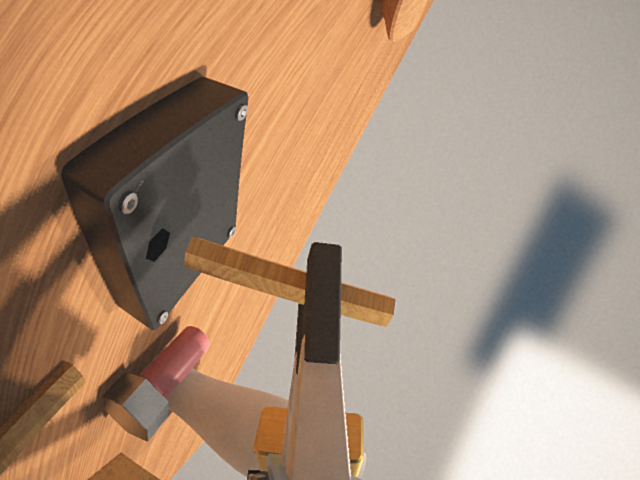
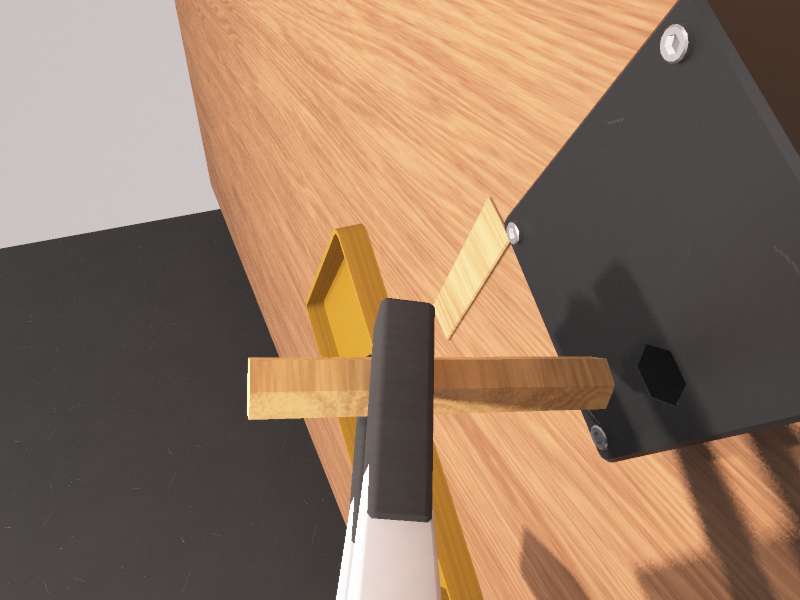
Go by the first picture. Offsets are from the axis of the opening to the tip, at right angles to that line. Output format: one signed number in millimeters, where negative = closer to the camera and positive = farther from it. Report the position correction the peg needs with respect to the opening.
1
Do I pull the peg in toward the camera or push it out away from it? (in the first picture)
Push it out away from the camera, 1 mm.
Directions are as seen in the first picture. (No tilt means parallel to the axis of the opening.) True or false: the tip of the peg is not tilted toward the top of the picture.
True
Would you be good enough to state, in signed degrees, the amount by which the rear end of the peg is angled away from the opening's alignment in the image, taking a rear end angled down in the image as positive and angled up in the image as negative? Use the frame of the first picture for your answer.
-11°
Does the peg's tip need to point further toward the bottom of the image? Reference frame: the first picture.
No
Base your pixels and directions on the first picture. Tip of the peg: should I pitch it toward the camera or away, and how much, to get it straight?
Away, 9°
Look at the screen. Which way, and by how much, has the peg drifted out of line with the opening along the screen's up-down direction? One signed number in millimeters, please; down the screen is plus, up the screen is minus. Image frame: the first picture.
-3 mm
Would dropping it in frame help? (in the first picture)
Yes
